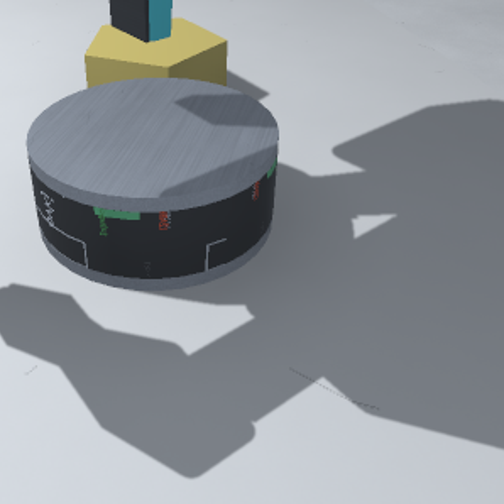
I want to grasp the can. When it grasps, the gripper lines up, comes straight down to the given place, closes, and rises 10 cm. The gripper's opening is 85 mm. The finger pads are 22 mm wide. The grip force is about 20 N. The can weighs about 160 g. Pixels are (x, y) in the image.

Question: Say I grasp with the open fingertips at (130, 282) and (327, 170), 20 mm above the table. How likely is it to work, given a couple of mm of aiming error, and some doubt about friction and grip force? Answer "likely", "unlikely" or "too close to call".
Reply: unlikely
